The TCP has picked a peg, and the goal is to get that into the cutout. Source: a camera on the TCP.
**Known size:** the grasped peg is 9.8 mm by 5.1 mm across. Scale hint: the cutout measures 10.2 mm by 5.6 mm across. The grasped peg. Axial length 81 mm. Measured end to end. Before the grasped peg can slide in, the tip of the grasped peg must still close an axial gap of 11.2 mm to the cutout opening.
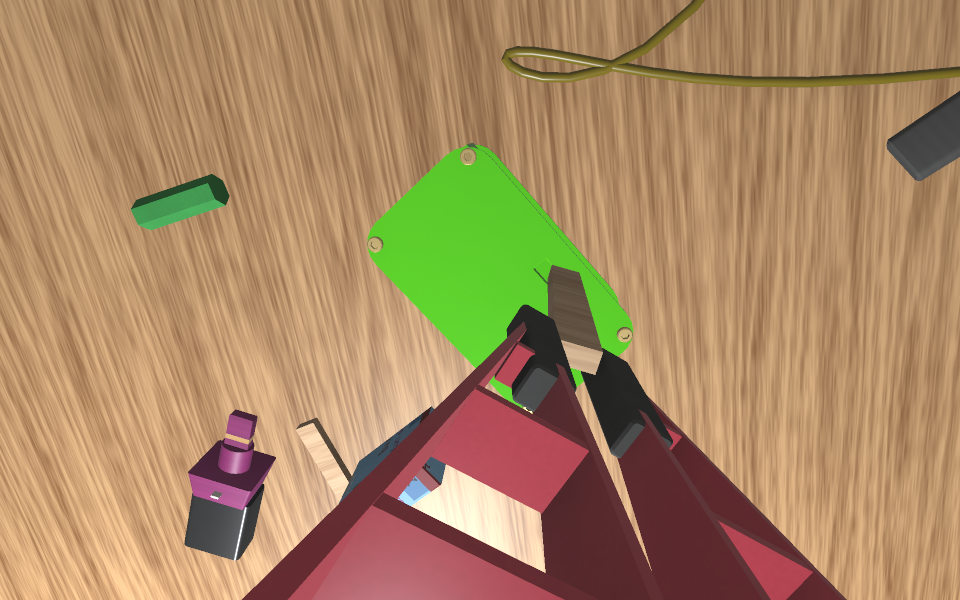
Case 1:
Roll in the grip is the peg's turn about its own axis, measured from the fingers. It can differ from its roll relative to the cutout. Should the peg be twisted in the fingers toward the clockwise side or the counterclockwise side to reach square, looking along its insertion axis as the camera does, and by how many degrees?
the clockwise side, 16 degrees

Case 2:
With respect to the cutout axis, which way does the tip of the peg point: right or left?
right

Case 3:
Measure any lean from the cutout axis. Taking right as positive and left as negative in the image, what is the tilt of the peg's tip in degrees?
3°

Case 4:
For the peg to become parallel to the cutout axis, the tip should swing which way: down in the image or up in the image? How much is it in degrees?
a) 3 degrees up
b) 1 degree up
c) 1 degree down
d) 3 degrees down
a

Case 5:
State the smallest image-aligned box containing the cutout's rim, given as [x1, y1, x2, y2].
[534, 258, 564, 289]

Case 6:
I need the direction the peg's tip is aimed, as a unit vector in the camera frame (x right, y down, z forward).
[0.12, -0.25, 0.96]

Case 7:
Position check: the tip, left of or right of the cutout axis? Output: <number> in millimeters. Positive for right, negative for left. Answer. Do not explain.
4

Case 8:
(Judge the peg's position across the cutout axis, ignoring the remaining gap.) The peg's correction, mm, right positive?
-4 mm

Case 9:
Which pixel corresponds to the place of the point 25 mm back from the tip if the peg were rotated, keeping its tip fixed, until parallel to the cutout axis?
[569, 296]

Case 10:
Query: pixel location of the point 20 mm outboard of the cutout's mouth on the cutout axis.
[552, 289]

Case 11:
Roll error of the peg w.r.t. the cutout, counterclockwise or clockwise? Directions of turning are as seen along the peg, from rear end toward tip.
counterclockwise

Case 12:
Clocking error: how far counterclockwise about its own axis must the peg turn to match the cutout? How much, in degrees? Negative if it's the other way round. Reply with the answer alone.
-33

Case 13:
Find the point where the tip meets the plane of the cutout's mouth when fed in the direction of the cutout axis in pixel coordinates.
[561, 267]

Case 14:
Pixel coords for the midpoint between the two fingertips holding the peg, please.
[567, 347]

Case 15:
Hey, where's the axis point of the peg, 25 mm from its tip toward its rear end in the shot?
[566, 292]

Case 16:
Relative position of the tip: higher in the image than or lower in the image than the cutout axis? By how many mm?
higher, 2 mm

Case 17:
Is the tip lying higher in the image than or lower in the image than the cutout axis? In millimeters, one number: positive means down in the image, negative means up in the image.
-2

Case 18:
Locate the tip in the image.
[563, 275]
